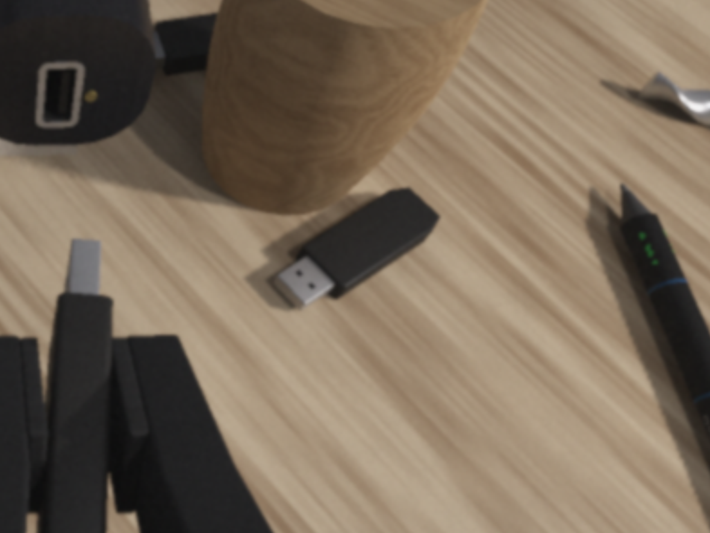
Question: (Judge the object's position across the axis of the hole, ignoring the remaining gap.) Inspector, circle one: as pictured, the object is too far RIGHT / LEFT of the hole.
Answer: Right

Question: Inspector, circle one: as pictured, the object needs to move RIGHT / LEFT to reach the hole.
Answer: Left

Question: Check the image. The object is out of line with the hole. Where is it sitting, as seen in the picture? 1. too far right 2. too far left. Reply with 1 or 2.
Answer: 1

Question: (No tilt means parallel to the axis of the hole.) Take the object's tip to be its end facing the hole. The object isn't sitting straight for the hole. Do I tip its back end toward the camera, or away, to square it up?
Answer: Away

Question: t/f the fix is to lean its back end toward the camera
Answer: false

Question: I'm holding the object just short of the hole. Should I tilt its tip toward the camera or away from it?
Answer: Toward the camera.

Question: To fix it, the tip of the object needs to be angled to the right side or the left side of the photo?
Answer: It needs to be angled to the left side.
